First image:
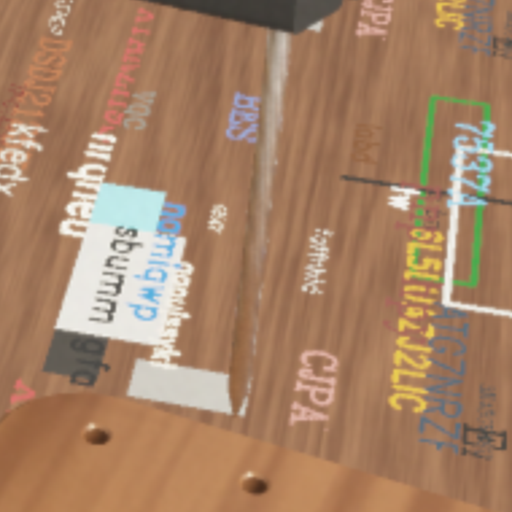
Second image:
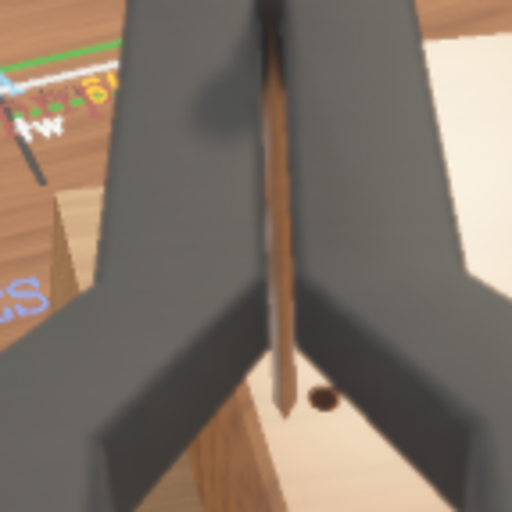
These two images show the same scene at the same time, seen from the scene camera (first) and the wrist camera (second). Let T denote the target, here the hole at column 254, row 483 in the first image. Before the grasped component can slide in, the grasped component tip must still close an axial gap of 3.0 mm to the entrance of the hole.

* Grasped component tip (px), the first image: [235, 417]
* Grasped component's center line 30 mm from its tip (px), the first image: [268, 131]
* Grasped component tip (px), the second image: [285, 418]
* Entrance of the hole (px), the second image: [324, 398]
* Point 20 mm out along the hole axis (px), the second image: [351, 242]
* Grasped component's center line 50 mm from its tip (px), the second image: [270, 25]
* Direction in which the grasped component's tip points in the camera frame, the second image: [0.04, 0.70, 0.71]
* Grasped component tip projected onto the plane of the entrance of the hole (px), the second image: [281, 441]
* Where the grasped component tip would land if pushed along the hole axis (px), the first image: [230, 440]
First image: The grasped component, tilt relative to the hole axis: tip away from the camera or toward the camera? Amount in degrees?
Toward, 9°
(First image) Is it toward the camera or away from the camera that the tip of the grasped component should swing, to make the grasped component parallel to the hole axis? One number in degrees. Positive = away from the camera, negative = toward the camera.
9
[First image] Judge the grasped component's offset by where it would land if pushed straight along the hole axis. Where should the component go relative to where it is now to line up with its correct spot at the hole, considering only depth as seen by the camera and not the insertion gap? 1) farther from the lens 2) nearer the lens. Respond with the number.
2
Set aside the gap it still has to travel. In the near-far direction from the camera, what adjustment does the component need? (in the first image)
Move it nearer the camera.
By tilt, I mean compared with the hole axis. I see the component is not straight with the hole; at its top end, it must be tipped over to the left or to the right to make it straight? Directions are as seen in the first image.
It must be tipped to the right.
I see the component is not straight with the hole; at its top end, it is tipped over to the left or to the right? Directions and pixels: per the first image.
It is tipped to the left.
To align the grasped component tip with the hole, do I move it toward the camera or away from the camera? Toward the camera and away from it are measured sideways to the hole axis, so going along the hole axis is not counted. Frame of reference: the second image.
Away
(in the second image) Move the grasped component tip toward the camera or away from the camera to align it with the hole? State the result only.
Away
